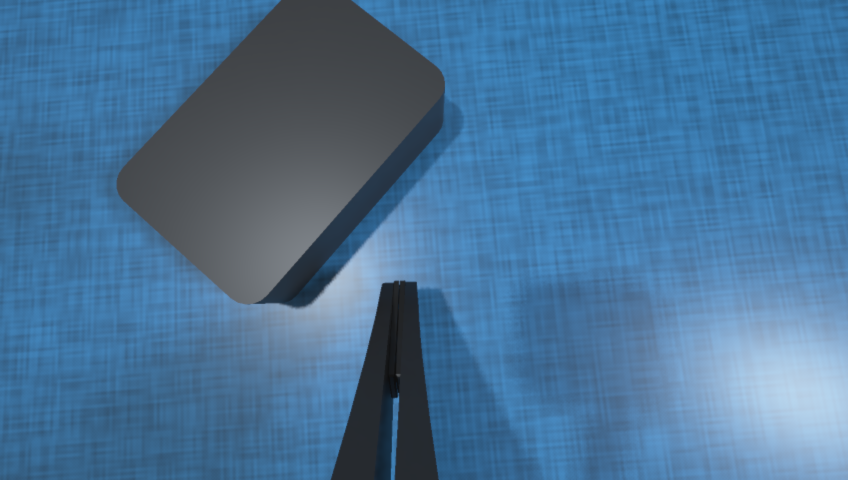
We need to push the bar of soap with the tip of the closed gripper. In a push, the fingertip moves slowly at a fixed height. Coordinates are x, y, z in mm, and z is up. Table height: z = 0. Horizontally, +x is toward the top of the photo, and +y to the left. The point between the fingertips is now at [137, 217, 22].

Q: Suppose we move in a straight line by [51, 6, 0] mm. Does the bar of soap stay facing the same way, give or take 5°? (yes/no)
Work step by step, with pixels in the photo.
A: The push goes from [400, 291] to [384, 129].
In the photo, it goes mostly up.
The center of mass is at [295, 147]. Projected to the push's height, it's at [287, 138].
The push's line passes right of the center of mass.
Pushing up, right of the center of mass, turns it counterclockwise.
Answer: no
